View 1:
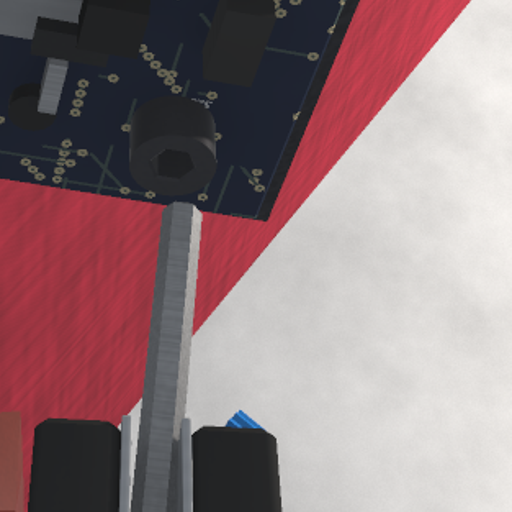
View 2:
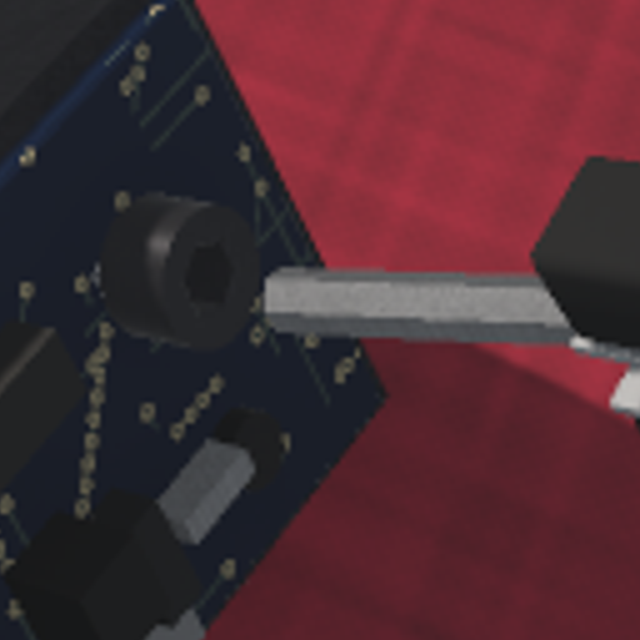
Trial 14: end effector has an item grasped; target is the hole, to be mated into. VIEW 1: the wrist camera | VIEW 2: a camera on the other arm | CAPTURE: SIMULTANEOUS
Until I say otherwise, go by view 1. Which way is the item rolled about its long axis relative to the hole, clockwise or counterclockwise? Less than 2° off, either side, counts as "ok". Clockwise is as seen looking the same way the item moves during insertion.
counterclockwise

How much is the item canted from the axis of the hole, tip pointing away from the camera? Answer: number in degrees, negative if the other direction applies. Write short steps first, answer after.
Tip at [182, 209]
20 mm back along its center line: [165, 391]
If it were straight, that would be at [185, 371]
The difference has a component of 25.5 px away from the camera
At about 6.12 px/mm, that's 25.5 / 6.12 = 4.2 mm
Its tail end leans asin(4.2 / 20) = 12° that way, so its tip points towards the camera
=> -12

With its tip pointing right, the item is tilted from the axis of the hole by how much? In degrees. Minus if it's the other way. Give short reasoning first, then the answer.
Tip at [182, 209]
20 mm back along its center line: [165, 391]
If it were straight, that would be at [185, 371]
The difference has a component of 20.6 px left
At about 10.21 px/mm, that's 20.6 / 10.21 = 2.0 mm
Its tail end leans asin(2.0 / 20) = 6° that way, so its tip points right
=> 6

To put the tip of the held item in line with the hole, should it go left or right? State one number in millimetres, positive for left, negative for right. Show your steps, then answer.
Tip at [182, 209], hole at [172, 166]
Gap along the axis ≈ 7.4 mm
Pushed straight in, it lands at [181, 158]
Its miss has a component of 9.0 px right
Scale that way ≈ 8.75 px/mm
Offset = 9.0 / 8.75 = 1.0 mm
=> 1.0

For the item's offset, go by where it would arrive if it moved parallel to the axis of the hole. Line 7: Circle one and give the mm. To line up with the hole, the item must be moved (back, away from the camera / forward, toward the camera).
Back, away from the camera, 1.2 mm

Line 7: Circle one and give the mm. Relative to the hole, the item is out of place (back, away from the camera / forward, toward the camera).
Forward, toward the camera, 1.2 mm
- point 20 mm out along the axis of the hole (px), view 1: [174, 314]
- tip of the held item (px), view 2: [275, 300]
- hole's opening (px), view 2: [212, 277]
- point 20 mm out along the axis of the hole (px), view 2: [434, 323]
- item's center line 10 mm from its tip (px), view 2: [406, 305]
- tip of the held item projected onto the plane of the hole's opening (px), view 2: [196, 283]
